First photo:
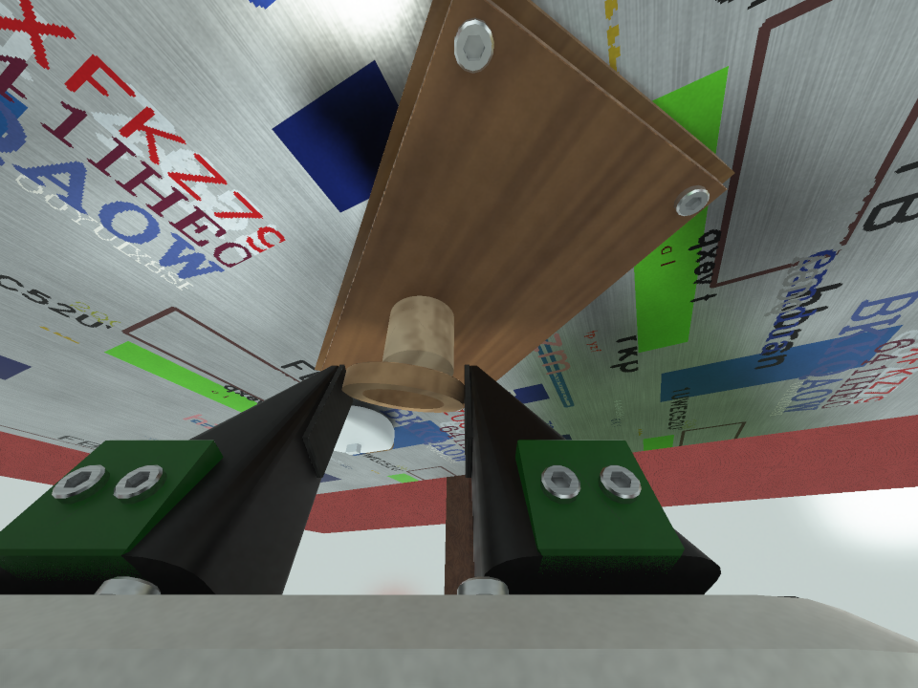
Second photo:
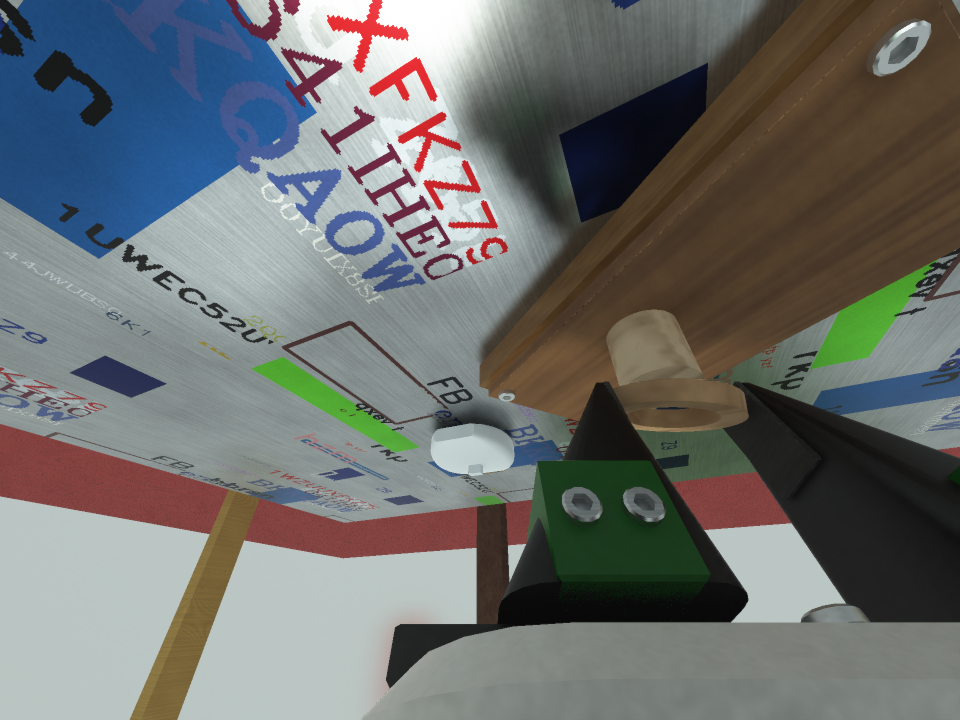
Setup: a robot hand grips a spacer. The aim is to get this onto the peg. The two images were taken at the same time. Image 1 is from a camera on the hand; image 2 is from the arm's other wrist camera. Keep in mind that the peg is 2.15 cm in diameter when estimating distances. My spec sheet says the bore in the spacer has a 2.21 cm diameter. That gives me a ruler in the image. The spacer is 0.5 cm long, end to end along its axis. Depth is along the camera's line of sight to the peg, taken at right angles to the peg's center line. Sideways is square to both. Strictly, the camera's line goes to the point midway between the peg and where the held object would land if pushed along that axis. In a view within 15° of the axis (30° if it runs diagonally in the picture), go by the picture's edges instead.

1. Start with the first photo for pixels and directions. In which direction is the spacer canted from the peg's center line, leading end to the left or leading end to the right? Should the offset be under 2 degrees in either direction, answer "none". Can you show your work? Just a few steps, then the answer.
Leading end at [407, 381]
10 mm back along its center line: [400, 417]
If it were straight, that would be at [403, 414]
The difference has a component of 2.5 px to the left
At about 3.86 px/mm, that's 2.5 / 3.86 = 0.6 mm
Its back end leans asin(0.6 / 10) = 3° that way, so its leading end points to the right
Answer: right
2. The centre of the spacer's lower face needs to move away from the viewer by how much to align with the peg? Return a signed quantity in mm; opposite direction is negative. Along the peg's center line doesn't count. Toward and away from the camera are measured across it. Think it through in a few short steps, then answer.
The first photo: leading end at [407, 381], peg at [417, 371]
The second photo: leading end at [667, 398], peg at [661, 388]
Let g be the gap along the axis, d the offset away from the first photo's camera, and s the offset to the right in the first photo
s ≈ -2.8 mm
In the first photo it looks 3.0 mm out along the axis: 0.85 g + 0.53 d + 0.01 s = 3.0
In the second photo it looks 0.5 mm across the axis (right is positive): -0.66 d + 0.75 s = 0.5
Solving: g = 6.0 mm, d = -3.9 mm
Answer: 3.9
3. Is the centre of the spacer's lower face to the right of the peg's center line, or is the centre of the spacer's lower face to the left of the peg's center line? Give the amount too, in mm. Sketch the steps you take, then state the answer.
Leading end at [407, 381], peg at [417, 371]
Gap along the axis ≈ 6.0 mm
Pushed straight on, it lands at [409, 362]
Its miss has a component of 9.6 px to the left
Scale that way ≈ 3.44 px/mm
Offset = 9.6 / 3.44 = 2.8 mm
Answer: 2.8 mm left
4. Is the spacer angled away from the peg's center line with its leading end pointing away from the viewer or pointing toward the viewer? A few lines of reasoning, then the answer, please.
Leading end at [407, 381]
10 mm back along its center line: [400, 417]
If it were straight, that would be at [403, 414]
The difference has a component of 4.4 px away from the viewer
At about 1.61 px/mm, that's 4.4 / 1.61 = 2.7 mm
Its back end leans asin(2.7 / 10) = 16° that way, so its leading end points toward the viewer
Answer: toward
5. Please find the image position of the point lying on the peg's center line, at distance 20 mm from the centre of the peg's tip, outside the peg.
[412, 435]
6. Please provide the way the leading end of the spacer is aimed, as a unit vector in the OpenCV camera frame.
[0.11, -0.92, 0.37]
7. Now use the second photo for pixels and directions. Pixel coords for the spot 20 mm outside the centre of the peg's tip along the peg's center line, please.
[687, 456]
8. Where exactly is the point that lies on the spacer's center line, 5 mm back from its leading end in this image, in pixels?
[669, 417]
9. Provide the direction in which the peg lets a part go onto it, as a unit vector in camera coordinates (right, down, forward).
[0.00, -0.80, 0.60]
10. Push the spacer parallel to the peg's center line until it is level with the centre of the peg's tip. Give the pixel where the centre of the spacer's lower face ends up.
[660, 379]
